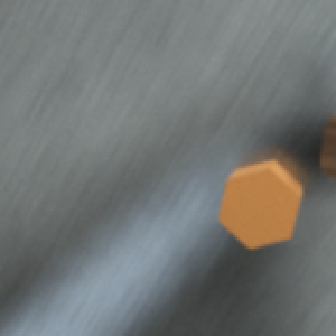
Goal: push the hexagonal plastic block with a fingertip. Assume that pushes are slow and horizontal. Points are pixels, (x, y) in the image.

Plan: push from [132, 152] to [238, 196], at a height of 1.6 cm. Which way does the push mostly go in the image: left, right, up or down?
right

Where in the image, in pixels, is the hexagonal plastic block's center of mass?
[262, 203]

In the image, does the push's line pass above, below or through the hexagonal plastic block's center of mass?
Through it

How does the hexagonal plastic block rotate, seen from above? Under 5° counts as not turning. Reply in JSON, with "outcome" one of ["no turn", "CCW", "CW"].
{"outcome": "no turn"}
